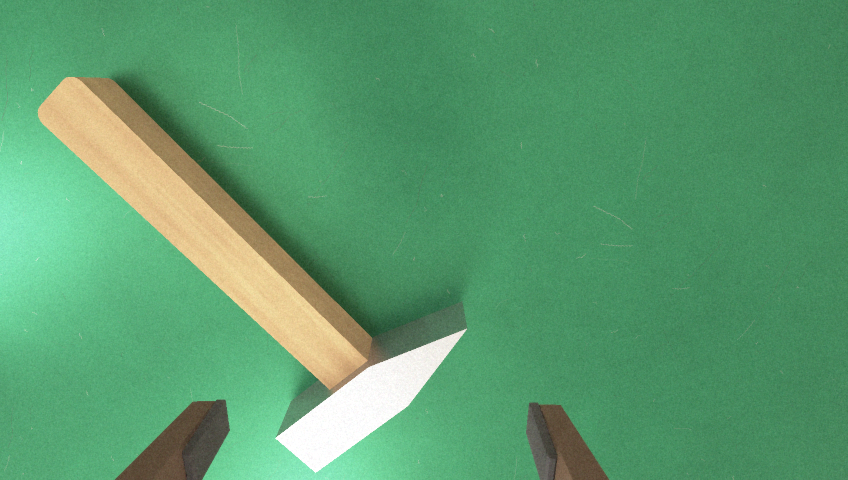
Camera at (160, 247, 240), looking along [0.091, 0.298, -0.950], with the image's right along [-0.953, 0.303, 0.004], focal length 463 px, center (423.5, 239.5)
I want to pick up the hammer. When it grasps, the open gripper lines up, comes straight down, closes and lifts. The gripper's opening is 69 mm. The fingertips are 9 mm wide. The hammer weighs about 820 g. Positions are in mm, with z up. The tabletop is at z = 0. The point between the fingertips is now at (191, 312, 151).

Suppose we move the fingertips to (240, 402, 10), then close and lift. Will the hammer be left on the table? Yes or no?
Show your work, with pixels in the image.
Open fingertips: (313, 395) and (430, 397)
Their height above the table: 10 mm
Way in: a finger hits the hammer at (302, 426).
Answer: Yes

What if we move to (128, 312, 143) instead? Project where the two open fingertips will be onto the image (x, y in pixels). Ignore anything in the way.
(488, 323) and (780, 326)

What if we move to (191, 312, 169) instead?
(192, 474) and (546, 477)

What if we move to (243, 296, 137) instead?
(43, 379) and (308, 382)

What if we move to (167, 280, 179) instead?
(209, 323) and (672, 329)

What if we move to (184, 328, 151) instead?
(282, 459) and (569, 462)

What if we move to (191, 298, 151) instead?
(200, 362) and (511, 365)

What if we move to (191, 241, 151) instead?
(63, 109) and (436, 115)
